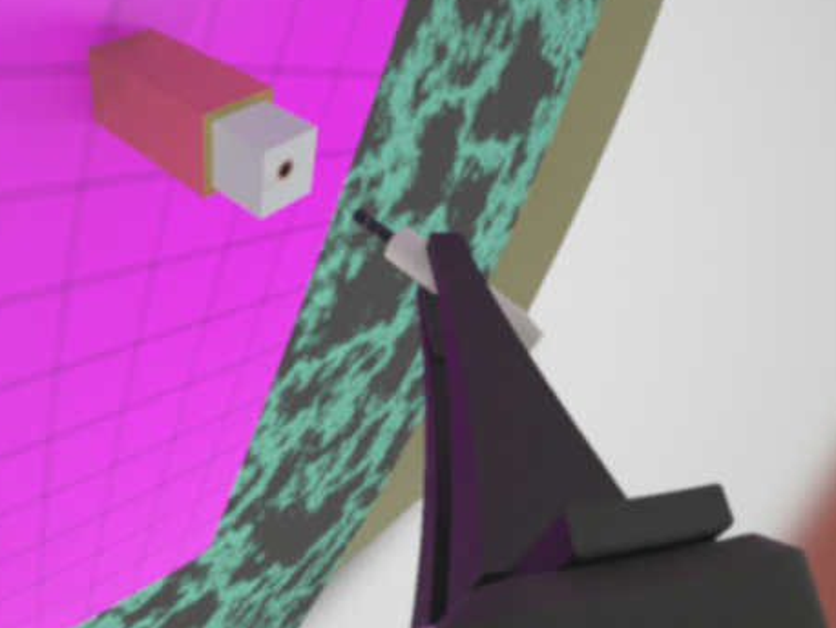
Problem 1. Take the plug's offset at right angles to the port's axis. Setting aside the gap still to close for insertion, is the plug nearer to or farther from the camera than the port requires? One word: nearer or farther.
farther
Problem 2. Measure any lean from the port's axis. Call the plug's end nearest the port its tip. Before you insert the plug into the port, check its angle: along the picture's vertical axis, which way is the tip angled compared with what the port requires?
Up
